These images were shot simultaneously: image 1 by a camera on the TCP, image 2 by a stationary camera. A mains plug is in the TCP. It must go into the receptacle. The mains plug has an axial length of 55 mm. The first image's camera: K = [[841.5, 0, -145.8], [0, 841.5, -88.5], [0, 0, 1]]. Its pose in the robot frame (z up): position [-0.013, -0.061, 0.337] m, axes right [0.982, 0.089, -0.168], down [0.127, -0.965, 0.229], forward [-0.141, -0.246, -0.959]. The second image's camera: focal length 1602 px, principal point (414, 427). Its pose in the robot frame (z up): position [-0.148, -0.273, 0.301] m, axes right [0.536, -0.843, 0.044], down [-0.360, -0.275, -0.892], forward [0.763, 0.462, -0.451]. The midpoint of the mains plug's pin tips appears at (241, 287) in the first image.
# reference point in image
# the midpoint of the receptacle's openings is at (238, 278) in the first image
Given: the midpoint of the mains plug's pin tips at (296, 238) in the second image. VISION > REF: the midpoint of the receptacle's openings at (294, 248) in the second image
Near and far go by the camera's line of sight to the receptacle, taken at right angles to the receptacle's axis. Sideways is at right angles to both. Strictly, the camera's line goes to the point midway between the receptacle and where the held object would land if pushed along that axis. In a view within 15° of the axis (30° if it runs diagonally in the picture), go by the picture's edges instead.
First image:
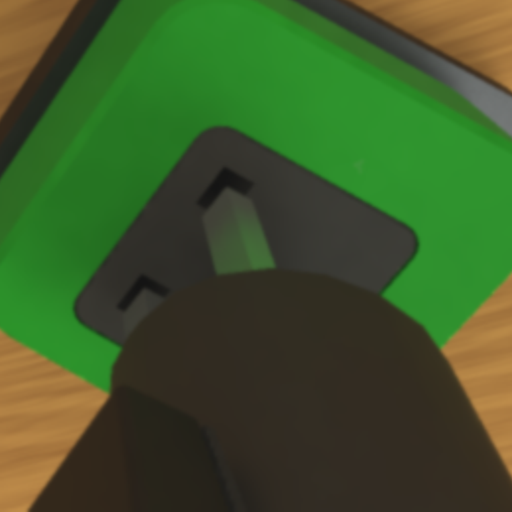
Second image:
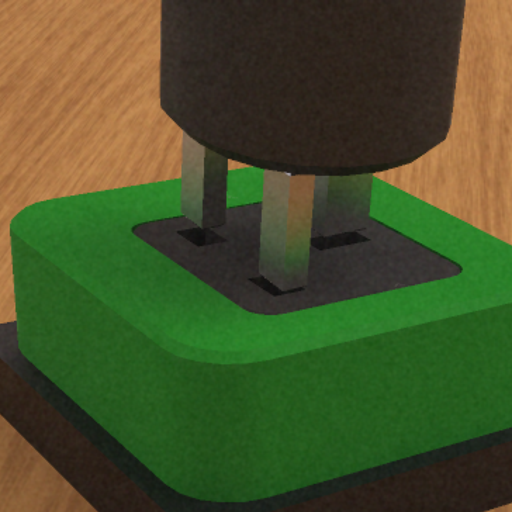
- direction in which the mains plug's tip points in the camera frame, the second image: [-0.10, 0.85, 0.52]

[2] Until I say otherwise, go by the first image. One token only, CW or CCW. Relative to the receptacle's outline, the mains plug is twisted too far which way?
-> CCW

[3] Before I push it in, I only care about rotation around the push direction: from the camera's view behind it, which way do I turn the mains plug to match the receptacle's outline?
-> Clockwise
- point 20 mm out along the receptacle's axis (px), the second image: (295, 116)
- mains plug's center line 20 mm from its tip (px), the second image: (305, 110)
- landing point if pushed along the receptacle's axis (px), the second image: (296, 248)
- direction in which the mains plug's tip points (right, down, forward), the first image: [0.21, -0.31, 0.93]
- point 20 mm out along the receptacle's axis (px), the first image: (279, 378)
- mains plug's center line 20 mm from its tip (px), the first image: (273, 400)

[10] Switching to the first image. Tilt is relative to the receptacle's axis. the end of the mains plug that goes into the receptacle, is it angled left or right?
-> right

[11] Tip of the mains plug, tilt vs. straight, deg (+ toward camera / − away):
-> 3.5°

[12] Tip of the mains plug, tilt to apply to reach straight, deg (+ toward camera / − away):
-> -3.5°
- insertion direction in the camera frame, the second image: [-0.04, 0.89, 0.45]
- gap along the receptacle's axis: 1.6 mm

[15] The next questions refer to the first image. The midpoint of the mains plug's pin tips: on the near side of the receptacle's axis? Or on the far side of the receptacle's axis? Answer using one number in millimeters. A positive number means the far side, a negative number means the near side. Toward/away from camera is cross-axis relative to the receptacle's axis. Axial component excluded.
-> +0.4

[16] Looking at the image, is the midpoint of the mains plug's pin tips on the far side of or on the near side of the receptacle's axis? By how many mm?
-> 0.4 mm to the far side
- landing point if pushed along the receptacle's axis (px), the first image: (238, 280)

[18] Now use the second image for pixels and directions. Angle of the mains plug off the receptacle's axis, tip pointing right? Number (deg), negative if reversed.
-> -3.0

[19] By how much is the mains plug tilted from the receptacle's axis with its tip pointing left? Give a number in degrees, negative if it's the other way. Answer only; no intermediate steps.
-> +3.0
